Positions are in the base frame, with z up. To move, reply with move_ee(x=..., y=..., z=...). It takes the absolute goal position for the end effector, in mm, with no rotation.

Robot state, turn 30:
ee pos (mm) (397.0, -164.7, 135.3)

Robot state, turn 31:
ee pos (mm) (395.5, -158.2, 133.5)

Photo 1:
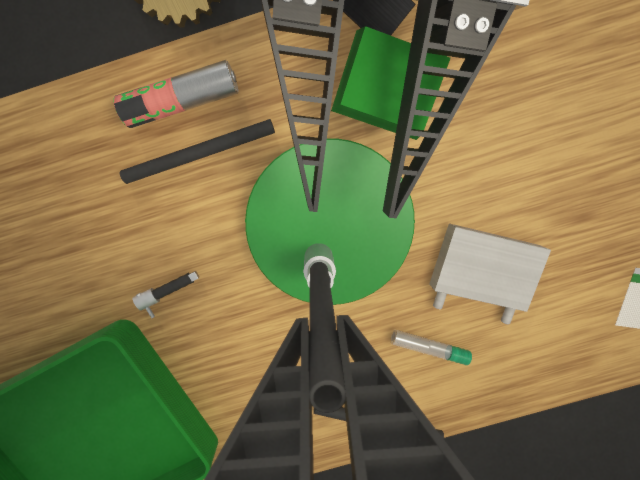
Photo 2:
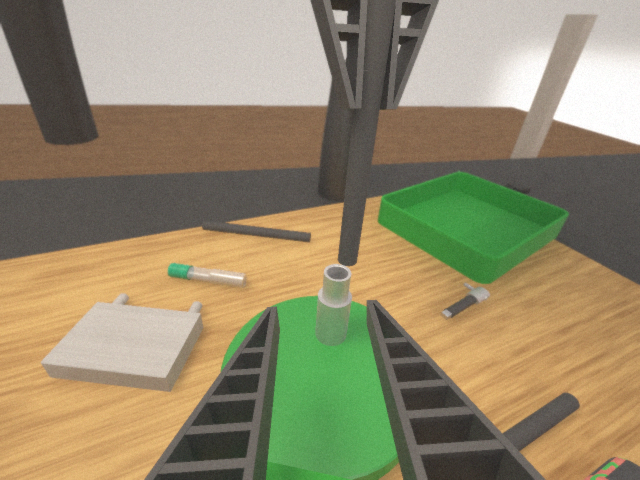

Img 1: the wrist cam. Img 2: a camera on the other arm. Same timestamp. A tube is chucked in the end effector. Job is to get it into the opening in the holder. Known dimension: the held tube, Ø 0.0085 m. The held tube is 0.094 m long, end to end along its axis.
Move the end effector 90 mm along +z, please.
move_ee(x=395.5, y=-158.2, z=223.5)

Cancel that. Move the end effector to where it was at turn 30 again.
move_ee(x=397.0, y=-164.7, z=135.3)

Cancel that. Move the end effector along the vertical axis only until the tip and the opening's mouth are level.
move_ee(x=395.5, y=-158.2, z=118.6)
